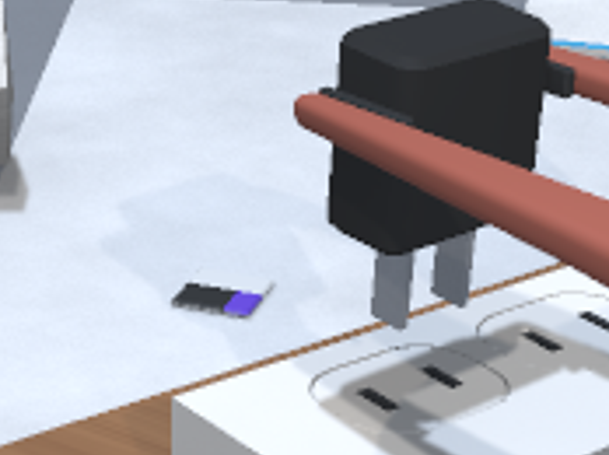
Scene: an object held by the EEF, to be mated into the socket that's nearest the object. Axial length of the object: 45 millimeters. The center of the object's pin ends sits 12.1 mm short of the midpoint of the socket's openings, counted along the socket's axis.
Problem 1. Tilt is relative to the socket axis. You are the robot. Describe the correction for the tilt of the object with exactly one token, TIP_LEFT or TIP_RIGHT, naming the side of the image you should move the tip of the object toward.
TIP_RIGHT

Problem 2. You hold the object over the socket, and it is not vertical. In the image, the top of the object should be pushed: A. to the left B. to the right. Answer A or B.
A

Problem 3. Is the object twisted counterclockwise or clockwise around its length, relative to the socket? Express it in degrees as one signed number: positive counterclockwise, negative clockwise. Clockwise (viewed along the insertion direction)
4

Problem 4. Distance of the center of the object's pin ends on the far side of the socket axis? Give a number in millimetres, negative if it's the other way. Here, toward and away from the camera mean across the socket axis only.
1.4

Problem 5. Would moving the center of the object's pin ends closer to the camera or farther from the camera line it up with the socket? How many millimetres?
closer, 1.4 mm

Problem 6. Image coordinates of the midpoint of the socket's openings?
[410, 388]

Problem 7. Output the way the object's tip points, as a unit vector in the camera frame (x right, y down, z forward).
[-0.09, 0.87, 0.49]

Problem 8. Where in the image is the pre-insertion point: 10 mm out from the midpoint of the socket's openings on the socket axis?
[414, 328]

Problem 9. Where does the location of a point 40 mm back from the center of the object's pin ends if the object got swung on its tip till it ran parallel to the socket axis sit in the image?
[435, 54]

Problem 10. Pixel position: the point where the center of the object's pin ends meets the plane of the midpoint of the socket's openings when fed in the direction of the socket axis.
[414, 383]

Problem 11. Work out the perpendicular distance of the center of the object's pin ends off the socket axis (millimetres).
1.5 mm

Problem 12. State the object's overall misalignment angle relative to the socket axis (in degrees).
2°
